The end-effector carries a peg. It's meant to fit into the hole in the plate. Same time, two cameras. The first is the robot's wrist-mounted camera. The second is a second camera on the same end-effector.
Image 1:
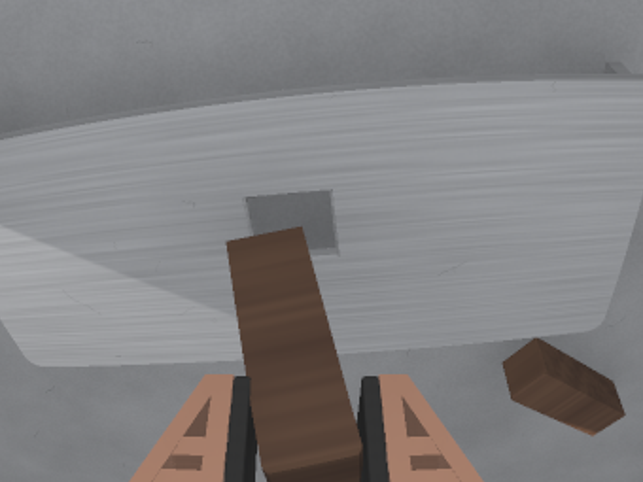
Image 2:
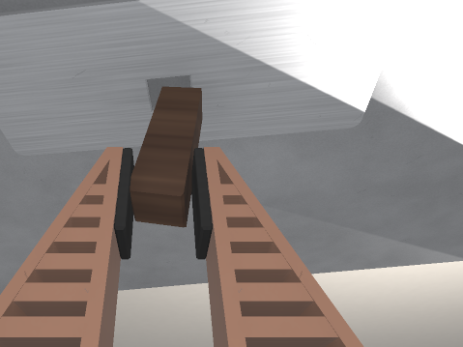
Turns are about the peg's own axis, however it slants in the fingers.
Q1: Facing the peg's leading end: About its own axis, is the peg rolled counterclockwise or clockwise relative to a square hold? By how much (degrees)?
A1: Clockwise, 5 deg
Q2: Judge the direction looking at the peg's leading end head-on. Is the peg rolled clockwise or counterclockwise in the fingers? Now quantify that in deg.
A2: Clockwise, 5 deg
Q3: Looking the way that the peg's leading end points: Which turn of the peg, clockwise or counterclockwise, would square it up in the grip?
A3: Clockwise
